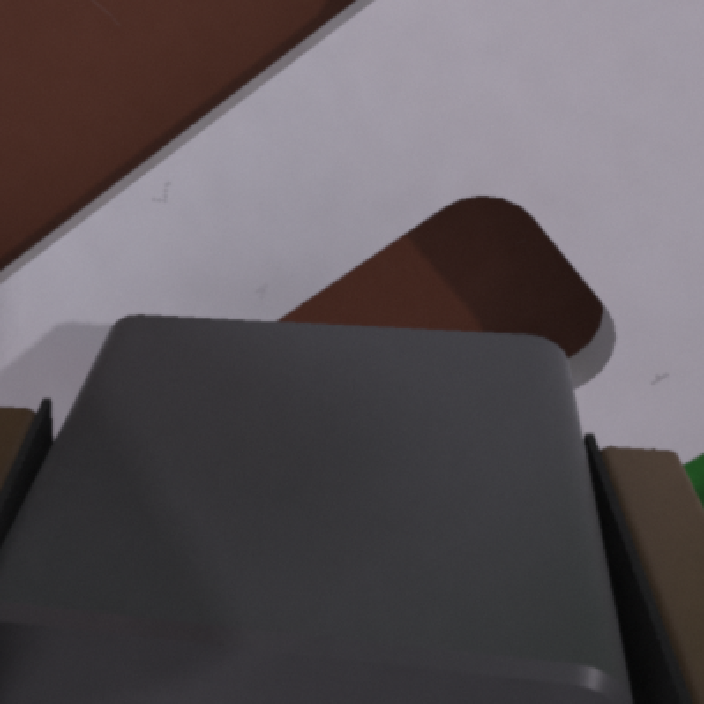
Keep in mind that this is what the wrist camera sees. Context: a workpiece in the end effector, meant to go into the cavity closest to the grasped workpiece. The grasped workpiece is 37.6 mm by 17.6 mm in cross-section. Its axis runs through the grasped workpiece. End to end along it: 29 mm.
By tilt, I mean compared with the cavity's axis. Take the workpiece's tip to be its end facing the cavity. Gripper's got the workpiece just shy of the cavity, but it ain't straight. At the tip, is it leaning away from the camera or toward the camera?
Toward
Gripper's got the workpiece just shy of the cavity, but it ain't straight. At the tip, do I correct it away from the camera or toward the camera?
Away
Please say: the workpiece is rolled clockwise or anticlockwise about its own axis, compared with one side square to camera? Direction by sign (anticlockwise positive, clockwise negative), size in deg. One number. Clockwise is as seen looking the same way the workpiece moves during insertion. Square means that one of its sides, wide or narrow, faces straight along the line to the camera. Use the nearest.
8
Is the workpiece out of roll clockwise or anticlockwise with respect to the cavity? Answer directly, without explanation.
Clockwise
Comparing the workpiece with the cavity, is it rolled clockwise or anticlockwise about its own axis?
Clockwise
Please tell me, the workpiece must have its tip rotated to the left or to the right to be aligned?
To the left.
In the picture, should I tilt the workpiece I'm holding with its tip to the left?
Yes
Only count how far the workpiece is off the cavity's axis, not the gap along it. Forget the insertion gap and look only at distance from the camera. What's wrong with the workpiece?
Too close to the camera.
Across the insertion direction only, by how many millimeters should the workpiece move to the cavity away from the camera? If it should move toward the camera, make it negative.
+6.6 mm
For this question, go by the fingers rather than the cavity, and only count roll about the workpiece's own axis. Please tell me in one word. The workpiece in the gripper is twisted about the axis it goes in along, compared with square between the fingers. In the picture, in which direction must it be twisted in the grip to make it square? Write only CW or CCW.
CW
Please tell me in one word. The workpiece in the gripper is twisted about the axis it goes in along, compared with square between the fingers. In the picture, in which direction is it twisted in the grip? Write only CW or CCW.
CCW
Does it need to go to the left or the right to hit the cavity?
right
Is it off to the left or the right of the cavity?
left
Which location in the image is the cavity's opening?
(383, 382)
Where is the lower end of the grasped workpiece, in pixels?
(332, 407)
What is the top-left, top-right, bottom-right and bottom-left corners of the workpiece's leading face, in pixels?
(113, 314), (562, 338), (551, 500), (133, 466)
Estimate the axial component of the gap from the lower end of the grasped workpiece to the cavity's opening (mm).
12.7 mm
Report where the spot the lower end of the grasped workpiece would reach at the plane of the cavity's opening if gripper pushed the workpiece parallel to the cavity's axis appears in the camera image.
(333, 323)
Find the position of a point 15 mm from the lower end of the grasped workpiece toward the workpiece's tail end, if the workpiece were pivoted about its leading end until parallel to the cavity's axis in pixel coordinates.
(330, 543)
